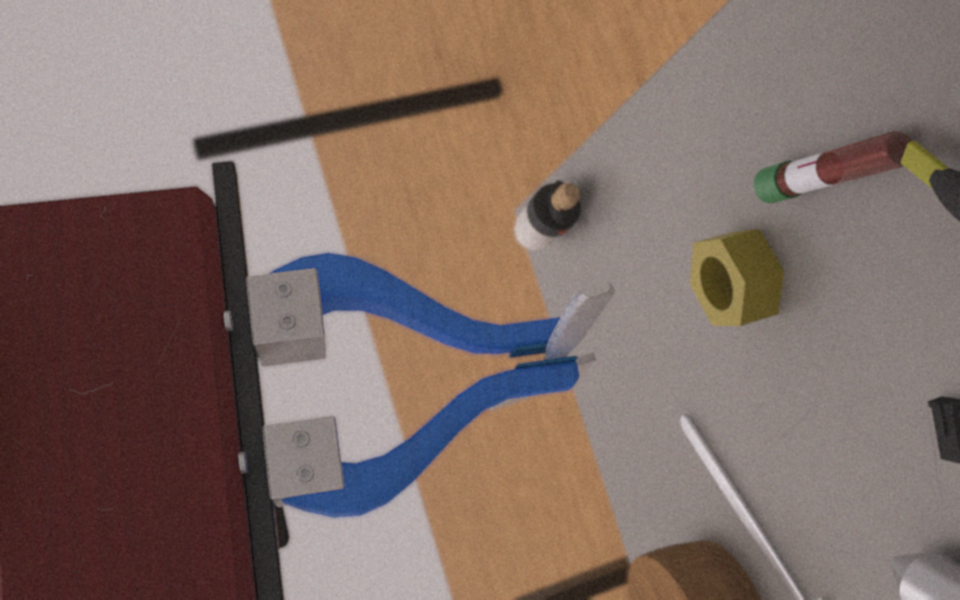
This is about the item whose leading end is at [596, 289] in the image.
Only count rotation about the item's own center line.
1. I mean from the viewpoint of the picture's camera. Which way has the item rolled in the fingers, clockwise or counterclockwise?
counterclockwise

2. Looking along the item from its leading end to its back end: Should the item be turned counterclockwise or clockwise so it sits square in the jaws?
clockwise
